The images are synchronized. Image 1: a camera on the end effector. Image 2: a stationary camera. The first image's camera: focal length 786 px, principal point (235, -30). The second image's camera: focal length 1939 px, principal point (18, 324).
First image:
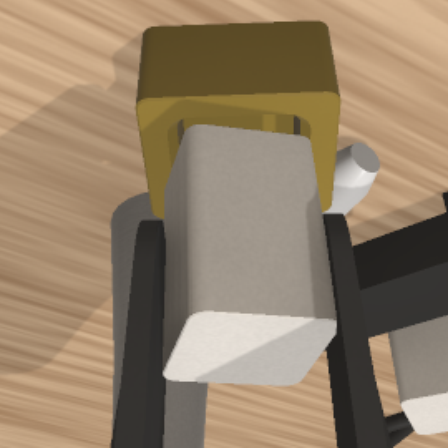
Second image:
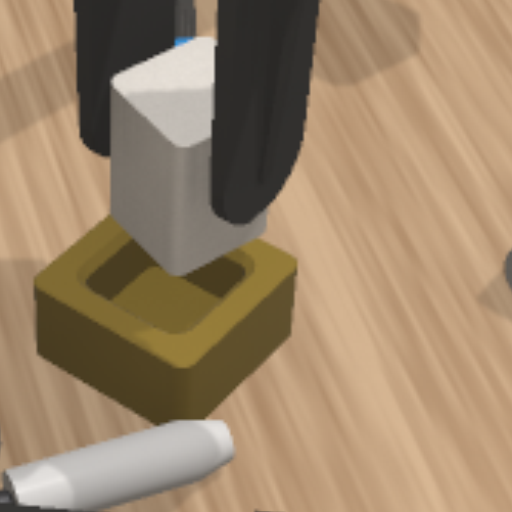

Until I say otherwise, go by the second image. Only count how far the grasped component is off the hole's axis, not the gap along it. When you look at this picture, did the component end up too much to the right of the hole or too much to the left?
right
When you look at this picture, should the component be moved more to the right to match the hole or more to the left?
left
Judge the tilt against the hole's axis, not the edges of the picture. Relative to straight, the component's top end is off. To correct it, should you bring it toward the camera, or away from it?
away
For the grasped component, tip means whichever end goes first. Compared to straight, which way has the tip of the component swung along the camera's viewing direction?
Away from the camera
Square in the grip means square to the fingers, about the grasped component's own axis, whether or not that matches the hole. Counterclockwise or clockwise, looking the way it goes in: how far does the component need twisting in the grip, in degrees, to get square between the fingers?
counterclockwise, 16.2 degrees
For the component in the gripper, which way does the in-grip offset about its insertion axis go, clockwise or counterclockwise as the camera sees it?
clockwise
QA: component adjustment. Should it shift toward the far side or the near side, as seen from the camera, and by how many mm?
Near side, 6.4 mm
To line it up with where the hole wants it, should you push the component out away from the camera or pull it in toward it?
Pull in
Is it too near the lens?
No
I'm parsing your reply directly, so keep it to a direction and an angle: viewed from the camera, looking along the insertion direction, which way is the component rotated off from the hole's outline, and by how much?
clockwise 16.2°
